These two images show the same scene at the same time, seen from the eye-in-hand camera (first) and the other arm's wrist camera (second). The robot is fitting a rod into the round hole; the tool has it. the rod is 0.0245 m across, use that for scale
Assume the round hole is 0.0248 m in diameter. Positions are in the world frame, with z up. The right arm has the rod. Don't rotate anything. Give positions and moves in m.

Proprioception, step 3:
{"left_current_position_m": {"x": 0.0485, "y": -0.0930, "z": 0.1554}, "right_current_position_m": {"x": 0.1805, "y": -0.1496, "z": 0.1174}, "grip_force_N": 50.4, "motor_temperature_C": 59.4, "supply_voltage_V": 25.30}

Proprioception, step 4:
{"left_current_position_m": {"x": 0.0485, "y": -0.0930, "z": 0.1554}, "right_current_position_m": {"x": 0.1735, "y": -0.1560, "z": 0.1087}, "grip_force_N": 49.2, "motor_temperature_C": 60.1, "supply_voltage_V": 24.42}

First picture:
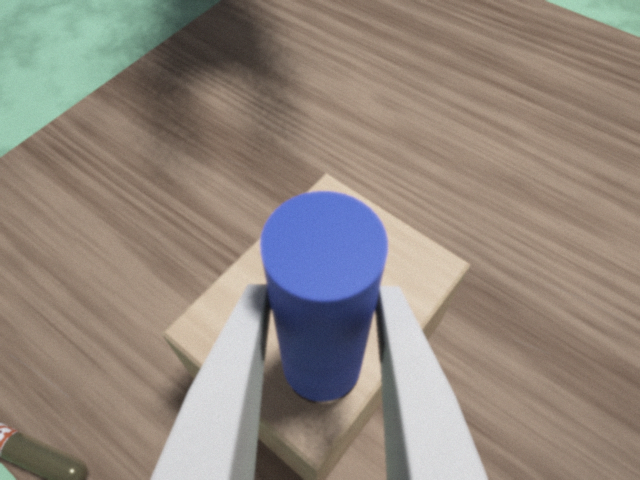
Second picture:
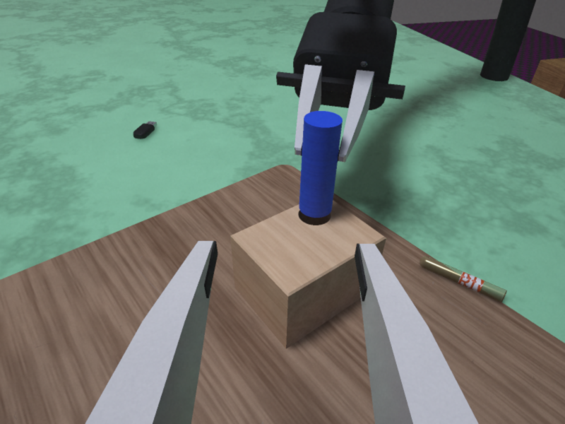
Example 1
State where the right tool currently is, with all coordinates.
{"x": 0.1735, "y": -0.1560, "z": 0.1087}
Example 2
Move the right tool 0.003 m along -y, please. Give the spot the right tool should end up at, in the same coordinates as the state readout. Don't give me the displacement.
{"x": 0.1735, "y": -0.1590, "z": 0.1087}
